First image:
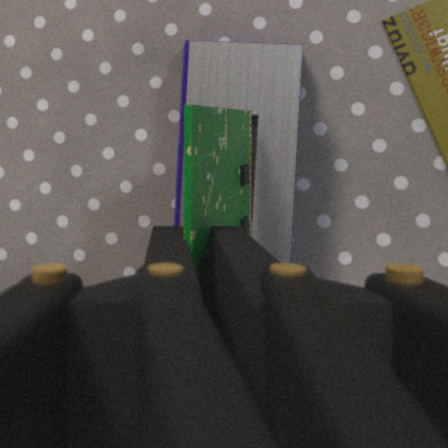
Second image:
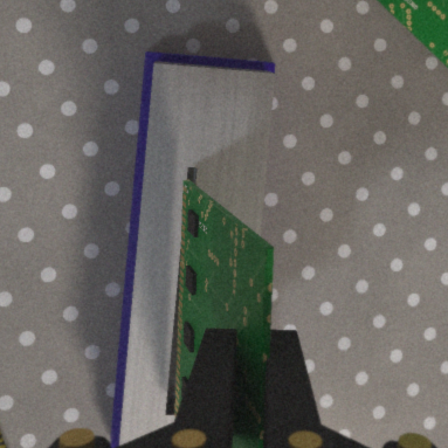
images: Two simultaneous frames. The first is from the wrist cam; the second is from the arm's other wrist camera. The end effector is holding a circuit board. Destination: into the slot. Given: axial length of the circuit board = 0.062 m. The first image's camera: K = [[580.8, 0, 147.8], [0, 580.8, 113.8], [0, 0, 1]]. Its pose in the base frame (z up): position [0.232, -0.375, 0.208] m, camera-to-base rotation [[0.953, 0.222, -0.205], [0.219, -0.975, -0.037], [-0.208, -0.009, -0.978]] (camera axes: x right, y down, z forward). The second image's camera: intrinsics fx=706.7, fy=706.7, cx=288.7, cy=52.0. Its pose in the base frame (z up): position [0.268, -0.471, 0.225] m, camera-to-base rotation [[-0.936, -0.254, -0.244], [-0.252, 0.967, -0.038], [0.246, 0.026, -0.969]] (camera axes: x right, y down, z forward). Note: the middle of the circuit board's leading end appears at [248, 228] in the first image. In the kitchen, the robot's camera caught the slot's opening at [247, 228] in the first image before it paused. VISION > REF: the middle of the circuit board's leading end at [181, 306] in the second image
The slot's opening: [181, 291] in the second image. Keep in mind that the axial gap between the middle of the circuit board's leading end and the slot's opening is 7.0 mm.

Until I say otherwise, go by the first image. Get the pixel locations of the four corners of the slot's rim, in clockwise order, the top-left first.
[249, 115], [258, 116], [245, 342], [237, 341]
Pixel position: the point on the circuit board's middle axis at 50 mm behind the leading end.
[204, 269]
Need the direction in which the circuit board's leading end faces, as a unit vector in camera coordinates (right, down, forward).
[0.35, 0.01, 0.94]
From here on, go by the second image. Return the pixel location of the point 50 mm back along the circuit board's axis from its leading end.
[242, 398]
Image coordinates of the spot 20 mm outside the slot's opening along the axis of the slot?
[182, 319]
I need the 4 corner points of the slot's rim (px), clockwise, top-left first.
[187, 168], [197, 169], [174, 413], [165, 413]
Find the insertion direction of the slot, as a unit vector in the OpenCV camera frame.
[-0.16, -0.02, 0.99]
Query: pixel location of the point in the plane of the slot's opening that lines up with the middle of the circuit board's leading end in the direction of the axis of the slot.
[181, 296]
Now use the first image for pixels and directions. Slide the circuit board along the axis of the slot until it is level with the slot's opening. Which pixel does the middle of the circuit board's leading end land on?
[247, 223]
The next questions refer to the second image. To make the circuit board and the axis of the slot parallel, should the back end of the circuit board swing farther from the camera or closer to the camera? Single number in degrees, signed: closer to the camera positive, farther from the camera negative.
1
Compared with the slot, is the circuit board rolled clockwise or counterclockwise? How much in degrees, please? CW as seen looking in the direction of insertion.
counterclockwise, 3°
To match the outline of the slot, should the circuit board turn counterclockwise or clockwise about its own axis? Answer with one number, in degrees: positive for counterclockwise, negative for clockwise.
-3
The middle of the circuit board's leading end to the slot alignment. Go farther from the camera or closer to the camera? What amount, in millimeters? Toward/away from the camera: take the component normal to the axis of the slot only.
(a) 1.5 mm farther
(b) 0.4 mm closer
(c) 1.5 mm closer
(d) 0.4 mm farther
c
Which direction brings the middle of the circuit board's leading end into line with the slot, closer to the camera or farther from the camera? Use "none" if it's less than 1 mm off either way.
closer
